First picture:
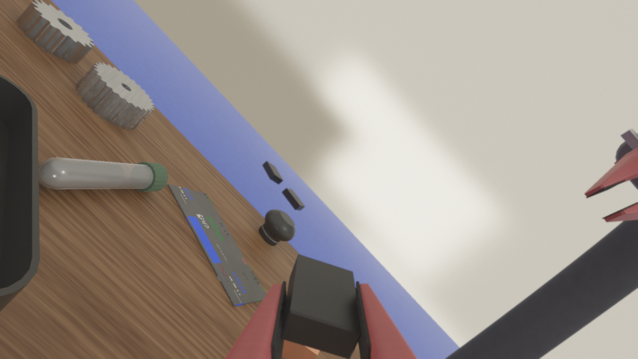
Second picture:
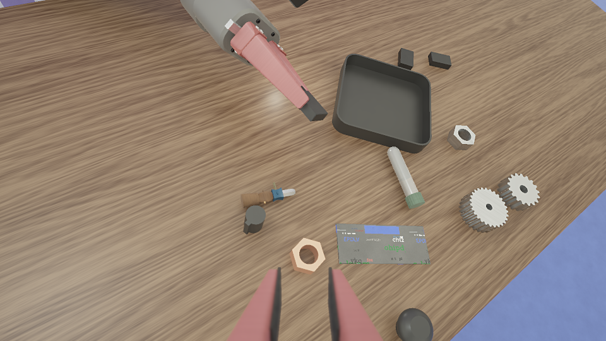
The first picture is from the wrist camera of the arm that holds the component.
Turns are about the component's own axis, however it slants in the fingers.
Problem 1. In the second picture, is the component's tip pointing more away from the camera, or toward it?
toward

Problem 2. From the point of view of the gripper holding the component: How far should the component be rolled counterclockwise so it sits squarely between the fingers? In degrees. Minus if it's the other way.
19.4

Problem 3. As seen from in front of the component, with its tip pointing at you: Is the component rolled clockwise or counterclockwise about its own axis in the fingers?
counterclockwise

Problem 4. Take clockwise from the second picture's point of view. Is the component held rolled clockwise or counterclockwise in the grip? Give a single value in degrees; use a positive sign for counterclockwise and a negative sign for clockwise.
19.4

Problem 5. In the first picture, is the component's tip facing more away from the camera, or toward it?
away

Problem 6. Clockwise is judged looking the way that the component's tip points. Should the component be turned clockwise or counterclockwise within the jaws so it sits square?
counterclockwise
